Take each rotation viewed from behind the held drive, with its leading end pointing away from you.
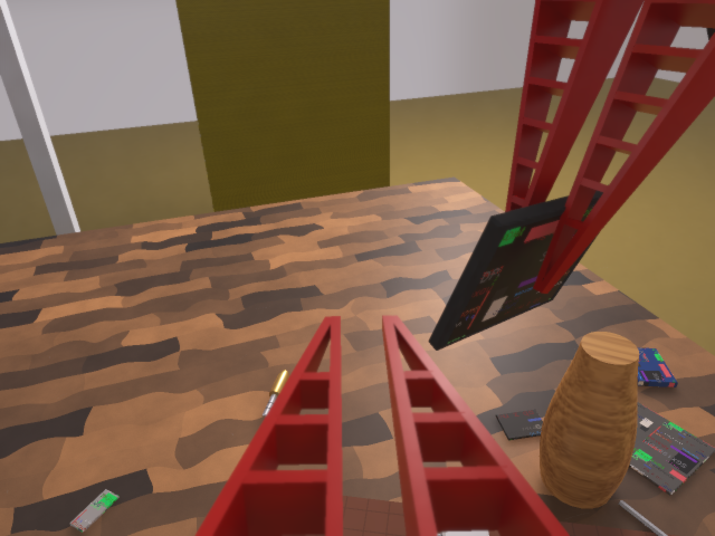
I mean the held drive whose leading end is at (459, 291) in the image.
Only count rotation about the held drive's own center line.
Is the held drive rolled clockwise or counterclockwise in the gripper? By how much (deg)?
19° counterclockwise
